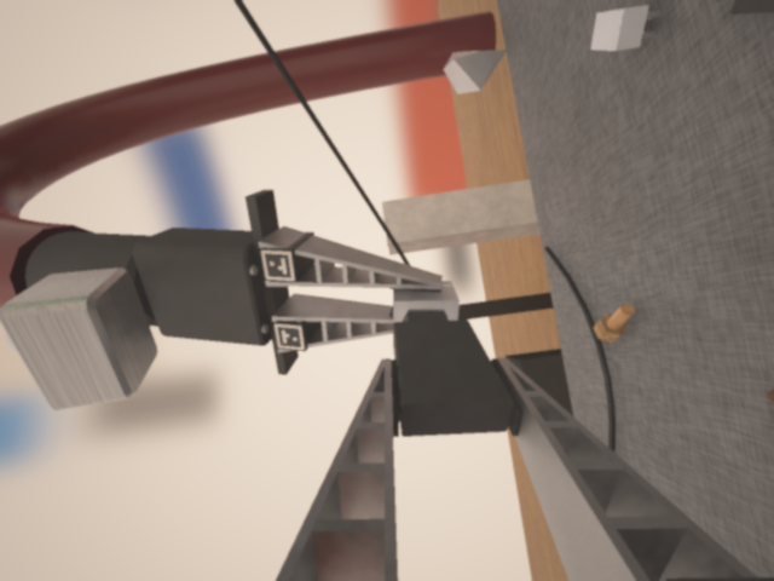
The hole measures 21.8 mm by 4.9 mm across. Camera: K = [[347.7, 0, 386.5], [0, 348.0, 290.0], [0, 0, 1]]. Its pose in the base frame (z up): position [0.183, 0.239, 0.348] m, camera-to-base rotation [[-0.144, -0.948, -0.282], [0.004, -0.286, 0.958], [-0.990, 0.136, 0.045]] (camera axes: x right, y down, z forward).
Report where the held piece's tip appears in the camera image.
[425, 315]
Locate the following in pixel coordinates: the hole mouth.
[426, 313]
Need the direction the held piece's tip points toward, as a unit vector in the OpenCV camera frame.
[-0.06, -0.44, 0.90]
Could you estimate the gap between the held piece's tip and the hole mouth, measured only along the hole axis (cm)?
1.05 cm
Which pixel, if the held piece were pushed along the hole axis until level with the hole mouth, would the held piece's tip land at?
[422, 304]
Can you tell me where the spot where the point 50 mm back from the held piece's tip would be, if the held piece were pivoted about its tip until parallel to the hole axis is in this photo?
[441, 396]
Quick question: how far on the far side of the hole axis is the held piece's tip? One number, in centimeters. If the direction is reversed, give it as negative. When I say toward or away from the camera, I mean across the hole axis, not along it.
-0.53
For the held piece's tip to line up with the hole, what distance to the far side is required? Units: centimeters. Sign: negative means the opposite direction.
0.53
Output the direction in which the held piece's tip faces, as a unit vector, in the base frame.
[0.17, 0.98, 0.03]
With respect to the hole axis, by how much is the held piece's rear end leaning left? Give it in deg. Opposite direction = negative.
-3
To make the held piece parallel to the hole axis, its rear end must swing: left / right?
Left
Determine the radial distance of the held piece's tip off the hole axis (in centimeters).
0.54 cm
